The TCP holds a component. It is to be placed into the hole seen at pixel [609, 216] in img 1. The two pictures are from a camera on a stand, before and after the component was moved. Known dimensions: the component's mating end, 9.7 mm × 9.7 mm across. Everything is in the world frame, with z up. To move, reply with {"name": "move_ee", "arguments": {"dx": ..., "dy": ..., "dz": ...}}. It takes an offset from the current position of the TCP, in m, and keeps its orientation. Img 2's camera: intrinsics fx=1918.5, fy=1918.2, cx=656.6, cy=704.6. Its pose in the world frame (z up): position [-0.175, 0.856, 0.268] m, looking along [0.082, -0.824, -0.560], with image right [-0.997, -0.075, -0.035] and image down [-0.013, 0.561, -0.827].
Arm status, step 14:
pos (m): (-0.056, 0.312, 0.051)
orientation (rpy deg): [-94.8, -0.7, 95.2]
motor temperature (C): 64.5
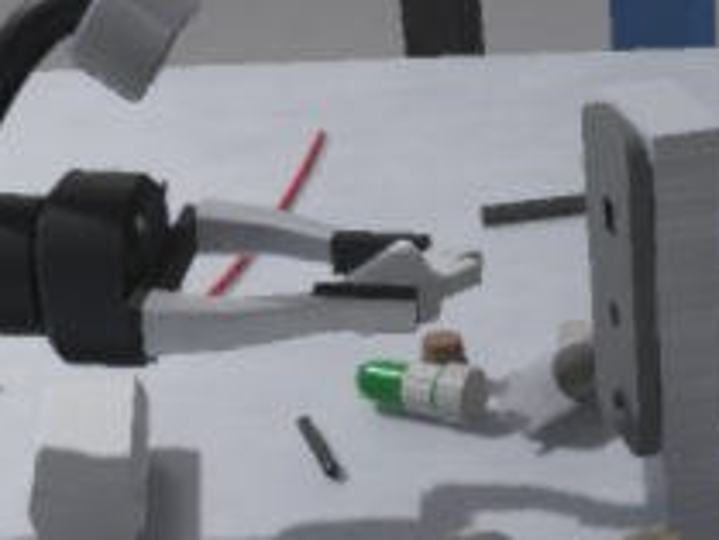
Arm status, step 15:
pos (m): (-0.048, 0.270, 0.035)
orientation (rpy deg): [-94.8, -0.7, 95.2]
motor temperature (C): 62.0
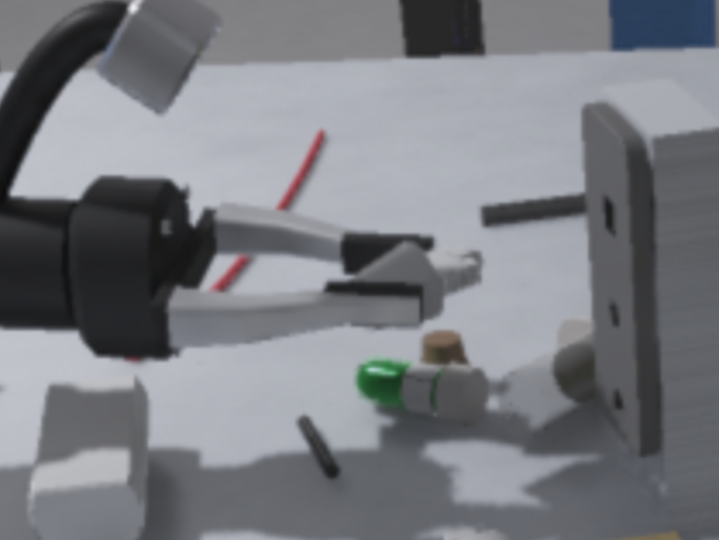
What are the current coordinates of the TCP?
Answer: (-0.048, 0.270, 0.035)

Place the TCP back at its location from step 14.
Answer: {"name": "move_ee", "arguments": {"dx": -0.008, "dy": 0.042, "dz": 0.016}}
